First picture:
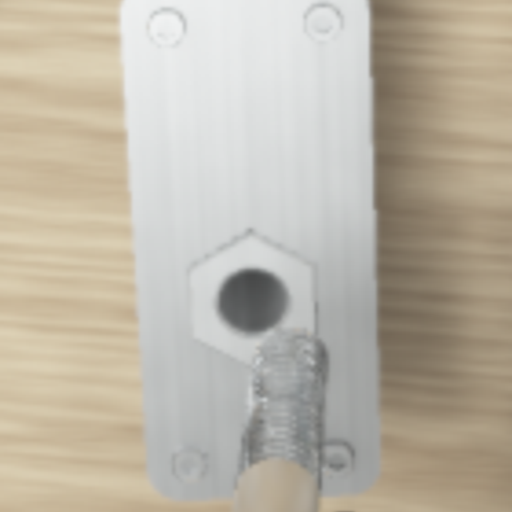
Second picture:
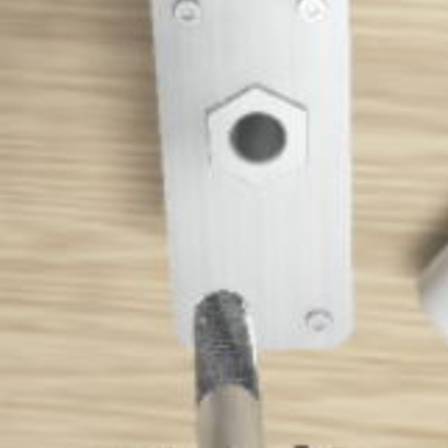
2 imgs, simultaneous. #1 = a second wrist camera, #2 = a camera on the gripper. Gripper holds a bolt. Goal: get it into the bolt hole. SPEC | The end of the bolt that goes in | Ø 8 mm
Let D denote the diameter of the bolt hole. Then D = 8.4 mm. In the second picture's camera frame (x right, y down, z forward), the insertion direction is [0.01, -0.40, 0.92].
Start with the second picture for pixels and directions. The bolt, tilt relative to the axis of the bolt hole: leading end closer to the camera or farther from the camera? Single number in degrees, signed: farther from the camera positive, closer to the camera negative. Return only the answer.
5.4
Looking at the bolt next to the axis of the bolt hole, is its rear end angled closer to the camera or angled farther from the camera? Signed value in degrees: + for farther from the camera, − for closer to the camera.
-5.4
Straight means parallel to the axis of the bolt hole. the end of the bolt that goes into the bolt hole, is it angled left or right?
left
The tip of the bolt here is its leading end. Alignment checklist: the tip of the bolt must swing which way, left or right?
right
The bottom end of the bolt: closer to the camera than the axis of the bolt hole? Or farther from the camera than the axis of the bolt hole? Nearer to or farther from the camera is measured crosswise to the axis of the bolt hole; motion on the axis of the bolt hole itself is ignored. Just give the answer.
farther
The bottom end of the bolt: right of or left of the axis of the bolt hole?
left
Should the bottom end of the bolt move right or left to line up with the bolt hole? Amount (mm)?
4.8 mm right
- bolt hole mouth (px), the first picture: (252, 303)
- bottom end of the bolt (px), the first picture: (292, 359)
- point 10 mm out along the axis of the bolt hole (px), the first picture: (250, 336)
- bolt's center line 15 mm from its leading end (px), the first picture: (283, 439)
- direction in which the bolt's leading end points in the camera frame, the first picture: [0.07, -0.32, 0.95]
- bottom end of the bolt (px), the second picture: (222, 314)
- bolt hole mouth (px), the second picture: (258, 138)
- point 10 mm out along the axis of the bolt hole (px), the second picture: (258, 169)
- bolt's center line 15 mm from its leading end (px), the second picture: (226, 373)
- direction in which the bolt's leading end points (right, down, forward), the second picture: [-0.05, -0.31, 0.95]
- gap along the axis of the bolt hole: 35.4 mm
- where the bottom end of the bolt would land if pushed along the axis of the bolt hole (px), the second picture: (226, 187)
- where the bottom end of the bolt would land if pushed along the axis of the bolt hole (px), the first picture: (292, 236)
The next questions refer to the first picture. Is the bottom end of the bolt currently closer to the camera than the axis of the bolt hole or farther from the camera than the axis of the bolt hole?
closer
